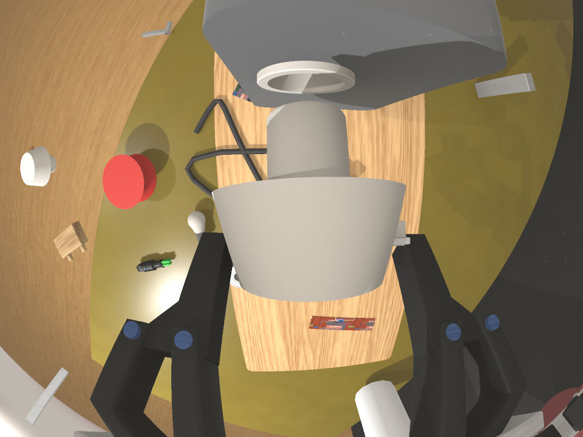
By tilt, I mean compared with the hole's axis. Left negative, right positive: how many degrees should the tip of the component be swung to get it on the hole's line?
3°

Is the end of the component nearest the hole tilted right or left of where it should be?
left

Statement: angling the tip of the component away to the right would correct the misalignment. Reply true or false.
true

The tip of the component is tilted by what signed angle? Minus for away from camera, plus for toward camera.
-16°

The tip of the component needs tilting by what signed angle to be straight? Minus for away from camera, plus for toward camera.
+16°

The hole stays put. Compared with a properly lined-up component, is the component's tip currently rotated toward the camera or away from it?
The tip is rotated 16° away from the camera.
